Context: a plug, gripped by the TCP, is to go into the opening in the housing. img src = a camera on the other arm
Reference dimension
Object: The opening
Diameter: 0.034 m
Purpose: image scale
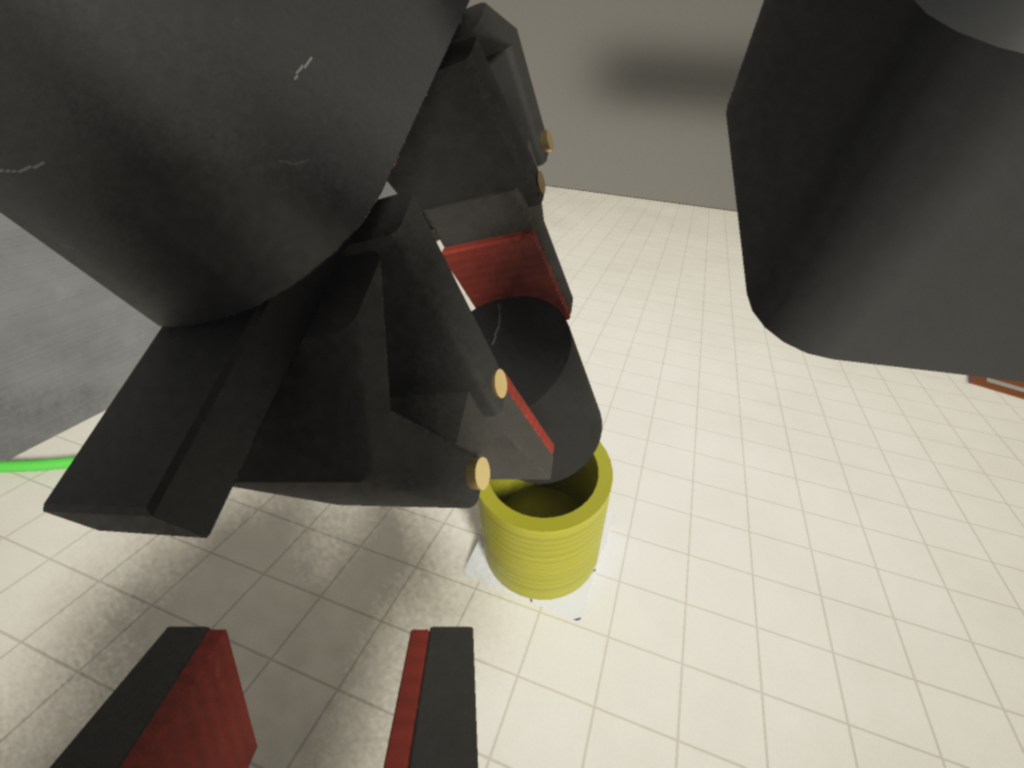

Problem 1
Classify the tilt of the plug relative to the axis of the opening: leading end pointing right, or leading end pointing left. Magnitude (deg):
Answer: right, 19.4°

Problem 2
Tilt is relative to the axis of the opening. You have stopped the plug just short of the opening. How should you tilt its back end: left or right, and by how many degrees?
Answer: Right, 19.4°
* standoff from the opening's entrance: 18.8 mm
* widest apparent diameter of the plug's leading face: 113 px
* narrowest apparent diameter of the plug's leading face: 93 px
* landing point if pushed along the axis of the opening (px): [545, 470]
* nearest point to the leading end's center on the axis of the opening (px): [543, 429]
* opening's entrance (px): [542, 468]
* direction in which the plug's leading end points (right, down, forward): [0.38, 0.55, 0.74]
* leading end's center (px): [546, 431]

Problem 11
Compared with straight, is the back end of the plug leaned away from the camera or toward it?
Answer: Toward the camera
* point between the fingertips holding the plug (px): [518, 381]

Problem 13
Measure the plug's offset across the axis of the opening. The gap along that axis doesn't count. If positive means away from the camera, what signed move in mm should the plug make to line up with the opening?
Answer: +0.7 mm

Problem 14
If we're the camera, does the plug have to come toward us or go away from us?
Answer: away from us
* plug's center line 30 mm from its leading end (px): [506, 370]

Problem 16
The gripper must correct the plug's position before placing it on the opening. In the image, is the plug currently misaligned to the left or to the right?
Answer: To the right
